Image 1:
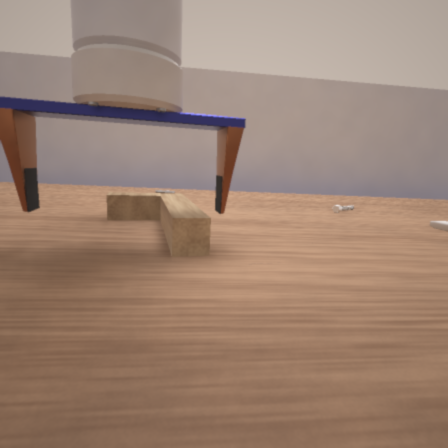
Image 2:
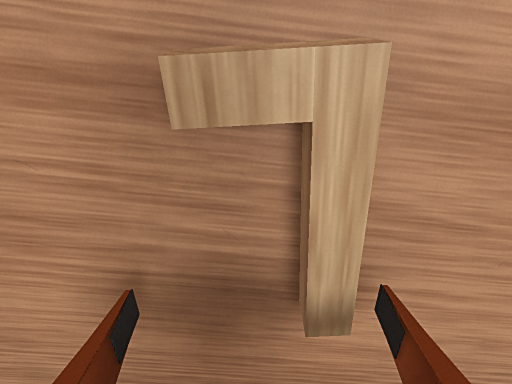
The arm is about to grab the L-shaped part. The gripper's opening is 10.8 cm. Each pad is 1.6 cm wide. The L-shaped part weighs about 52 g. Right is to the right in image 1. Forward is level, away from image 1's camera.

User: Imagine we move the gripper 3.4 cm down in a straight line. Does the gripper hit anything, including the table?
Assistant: Yes
